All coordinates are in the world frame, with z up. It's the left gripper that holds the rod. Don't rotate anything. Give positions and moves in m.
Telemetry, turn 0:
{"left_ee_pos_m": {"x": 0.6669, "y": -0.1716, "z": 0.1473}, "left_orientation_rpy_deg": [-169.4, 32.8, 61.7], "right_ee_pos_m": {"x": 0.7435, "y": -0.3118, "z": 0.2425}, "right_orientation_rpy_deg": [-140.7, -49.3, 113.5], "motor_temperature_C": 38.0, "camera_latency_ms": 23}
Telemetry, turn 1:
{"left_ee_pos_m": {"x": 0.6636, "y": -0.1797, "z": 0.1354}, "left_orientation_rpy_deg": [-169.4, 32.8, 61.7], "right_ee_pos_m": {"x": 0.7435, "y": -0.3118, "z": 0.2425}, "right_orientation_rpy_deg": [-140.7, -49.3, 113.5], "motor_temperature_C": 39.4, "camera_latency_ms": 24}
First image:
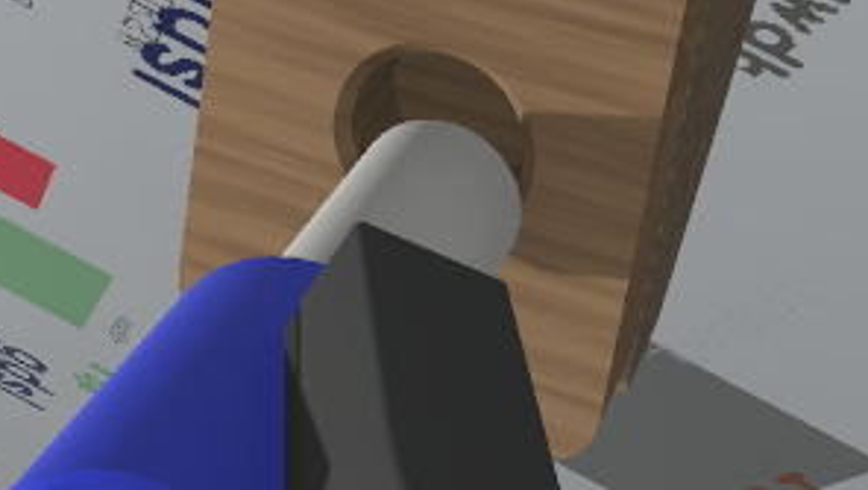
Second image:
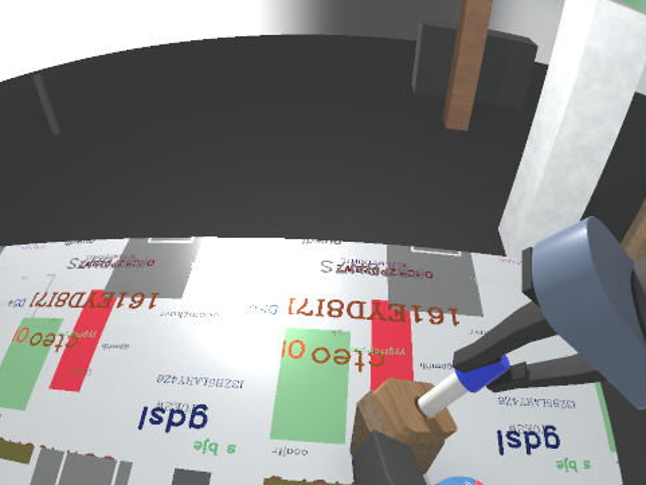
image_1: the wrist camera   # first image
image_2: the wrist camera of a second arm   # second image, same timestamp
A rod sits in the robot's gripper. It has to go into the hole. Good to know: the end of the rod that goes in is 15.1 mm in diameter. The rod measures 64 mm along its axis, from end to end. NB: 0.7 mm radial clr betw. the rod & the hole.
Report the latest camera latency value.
24 ms
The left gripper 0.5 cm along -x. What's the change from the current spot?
{"x": -0.0050, "y": 0.0000, "z": 0.0000}
